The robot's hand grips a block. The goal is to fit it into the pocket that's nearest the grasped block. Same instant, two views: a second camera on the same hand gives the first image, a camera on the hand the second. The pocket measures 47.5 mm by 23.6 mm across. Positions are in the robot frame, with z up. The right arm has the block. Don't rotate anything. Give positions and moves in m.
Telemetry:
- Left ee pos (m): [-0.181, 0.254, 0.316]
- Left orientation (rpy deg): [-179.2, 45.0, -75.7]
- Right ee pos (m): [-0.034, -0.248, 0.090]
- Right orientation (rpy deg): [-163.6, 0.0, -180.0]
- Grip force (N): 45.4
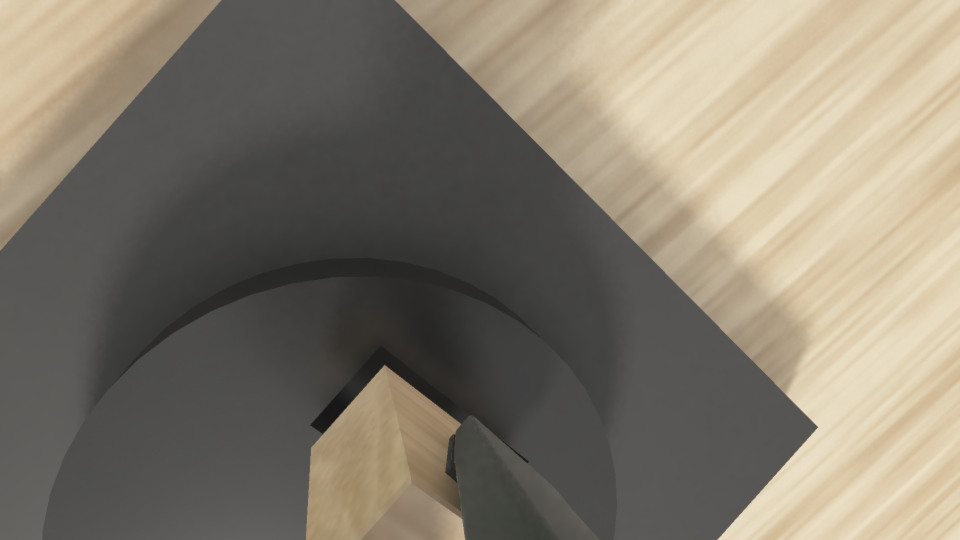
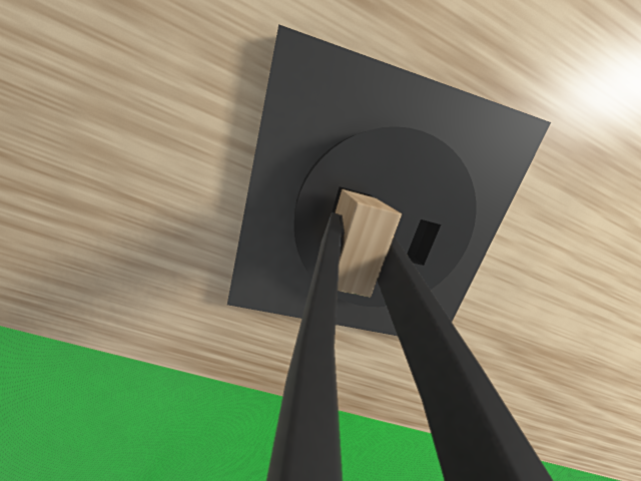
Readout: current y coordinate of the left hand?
0.254
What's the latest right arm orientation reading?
[-163.6, 0.0, -180.0]
